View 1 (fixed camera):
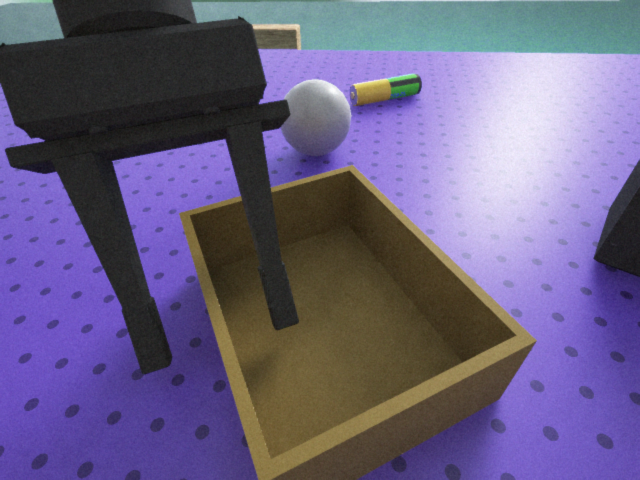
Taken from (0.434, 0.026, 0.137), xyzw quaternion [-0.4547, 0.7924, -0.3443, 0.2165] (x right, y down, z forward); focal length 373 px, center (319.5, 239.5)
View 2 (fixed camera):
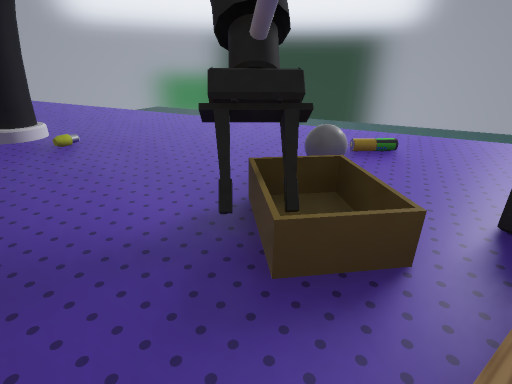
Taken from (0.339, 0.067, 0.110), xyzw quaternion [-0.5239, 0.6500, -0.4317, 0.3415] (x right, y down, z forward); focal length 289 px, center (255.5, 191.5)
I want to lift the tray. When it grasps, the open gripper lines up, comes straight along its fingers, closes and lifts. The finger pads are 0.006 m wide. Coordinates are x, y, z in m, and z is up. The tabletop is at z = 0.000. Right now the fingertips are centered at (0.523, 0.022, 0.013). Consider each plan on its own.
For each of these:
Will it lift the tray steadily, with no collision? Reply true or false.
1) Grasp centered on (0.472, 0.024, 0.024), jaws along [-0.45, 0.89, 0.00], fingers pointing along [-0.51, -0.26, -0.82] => true
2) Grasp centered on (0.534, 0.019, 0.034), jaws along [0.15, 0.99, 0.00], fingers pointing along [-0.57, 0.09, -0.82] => true
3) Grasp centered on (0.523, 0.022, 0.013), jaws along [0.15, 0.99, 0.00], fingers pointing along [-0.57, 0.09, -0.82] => true
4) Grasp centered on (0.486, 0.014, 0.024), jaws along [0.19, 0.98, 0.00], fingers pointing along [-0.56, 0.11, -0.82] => true
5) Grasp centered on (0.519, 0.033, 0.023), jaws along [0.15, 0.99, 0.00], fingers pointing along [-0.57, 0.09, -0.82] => true
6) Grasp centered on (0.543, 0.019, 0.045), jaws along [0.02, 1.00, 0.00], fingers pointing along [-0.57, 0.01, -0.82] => false
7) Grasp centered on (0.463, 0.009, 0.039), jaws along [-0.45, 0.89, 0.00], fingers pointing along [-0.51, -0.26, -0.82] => false
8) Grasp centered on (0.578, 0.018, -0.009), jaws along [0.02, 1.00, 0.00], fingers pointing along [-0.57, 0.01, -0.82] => false
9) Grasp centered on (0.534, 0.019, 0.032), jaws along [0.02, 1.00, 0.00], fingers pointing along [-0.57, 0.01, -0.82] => true
